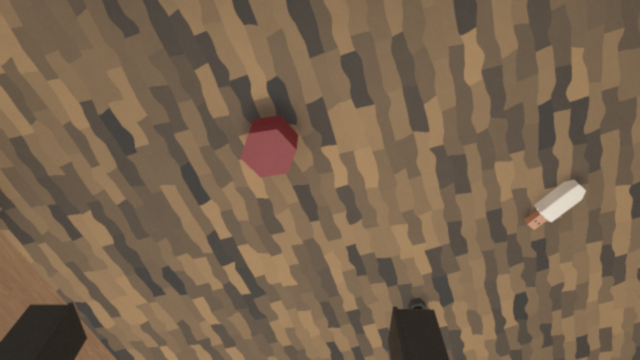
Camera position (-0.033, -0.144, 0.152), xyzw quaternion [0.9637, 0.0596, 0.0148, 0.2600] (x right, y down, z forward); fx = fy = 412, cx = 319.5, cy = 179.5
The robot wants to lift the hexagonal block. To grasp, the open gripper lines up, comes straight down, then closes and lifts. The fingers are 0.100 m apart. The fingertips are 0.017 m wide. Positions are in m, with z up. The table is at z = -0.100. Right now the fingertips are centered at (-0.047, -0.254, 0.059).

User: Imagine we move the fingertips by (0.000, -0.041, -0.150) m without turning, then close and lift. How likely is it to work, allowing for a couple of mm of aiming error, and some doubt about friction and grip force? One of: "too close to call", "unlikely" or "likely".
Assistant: unlikely

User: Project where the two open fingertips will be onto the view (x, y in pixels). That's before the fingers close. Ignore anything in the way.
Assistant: (201, 186) and (346, 188)

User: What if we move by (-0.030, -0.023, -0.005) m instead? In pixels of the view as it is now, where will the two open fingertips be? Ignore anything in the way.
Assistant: (12, 347) and (292, 351)

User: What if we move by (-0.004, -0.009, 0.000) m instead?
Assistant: (72, 338) and (372, 342)

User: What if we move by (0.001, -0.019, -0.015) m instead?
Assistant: (112, 324) and (376, 327)
